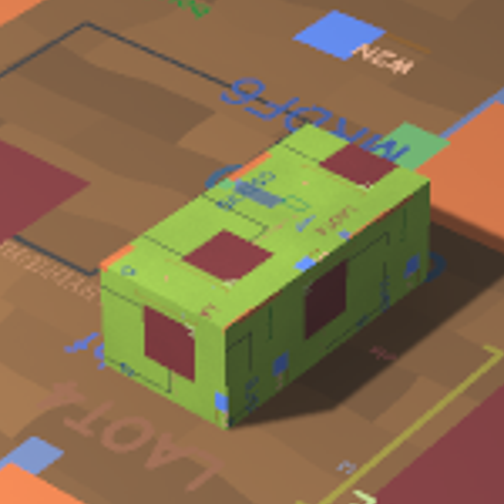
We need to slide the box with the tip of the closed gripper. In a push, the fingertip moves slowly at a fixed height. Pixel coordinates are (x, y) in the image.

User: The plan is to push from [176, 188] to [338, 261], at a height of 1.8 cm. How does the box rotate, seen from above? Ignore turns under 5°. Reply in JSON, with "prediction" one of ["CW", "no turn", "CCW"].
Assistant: {"prediction": "CW"}
